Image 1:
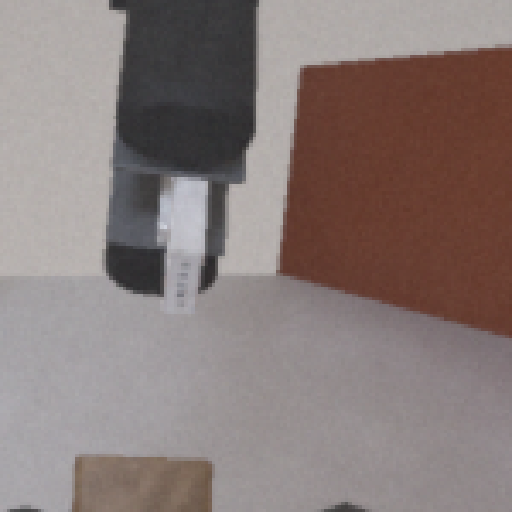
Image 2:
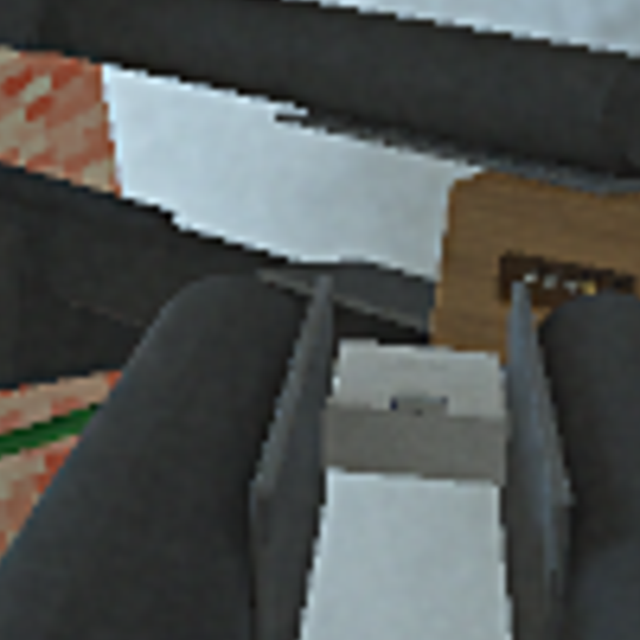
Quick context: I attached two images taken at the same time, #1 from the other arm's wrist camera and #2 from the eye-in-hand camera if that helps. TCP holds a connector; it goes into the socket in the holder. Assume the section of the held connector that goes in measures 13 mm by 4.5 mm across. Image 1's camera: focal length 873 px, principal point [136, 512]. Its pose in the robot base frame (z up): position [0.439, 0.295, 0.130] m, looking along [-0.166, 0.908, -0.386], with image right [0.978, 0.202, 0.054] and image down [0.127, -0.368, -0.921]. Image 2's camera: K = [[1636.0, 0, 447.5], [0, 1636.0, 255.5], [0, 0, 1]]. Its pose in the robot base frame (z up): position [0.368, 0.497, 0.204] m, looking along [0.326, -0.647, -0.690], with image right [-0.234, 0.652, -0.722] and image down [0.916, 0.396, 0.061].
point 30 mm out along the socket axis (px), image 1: [151, 260]
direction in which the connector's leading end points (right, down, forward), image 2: [0.00, -0.22, 0.97]
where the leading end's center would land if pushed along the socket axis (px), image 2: [500, 319]
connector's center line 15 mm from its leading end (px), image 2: [415, 432]
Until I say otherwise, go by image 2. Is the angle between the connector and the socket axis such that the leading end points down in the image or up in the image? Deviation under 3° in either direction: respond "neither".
up
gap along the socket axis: 24.4 mm
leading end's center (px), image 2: [418, 373]
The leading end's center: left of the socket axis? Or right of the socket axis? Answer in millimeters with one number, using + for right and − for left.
-6.4
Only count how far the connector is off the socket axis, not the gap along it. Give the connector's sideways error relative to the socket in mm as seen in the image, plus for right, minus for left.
-6.4 mm
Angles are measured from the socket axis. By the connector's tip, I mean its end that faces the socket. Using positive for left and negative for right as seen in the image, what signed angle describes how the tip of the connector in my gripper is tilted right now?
18°
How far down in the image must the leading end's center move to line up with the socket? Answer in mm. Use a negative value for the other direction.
-3.4
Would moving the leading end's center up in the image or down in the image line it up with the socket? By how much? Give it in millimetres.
up, 3.4 mm
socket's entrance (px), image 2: [565, 288]
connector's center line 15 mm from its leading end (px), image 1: [187, 199]
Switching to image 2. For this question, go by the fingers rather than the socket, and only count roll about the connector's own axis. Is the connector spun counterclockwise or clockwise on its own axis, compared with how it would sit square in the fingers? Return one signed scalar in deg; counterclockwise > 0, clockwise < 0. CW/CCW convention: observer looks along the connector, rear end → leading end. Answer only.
-2
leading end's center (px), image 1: [182, 285]
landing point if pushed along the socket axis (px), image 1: [175, 466]
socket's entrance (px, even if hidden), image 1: [143, 472]
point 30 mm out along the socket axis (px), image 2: [473, 351]
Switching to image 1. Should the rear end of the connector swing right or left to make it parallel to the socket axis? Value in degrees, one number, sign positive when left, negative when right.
1
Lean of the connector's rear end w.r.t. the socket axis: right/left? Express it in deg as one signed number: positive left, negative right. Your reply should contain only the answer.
-1
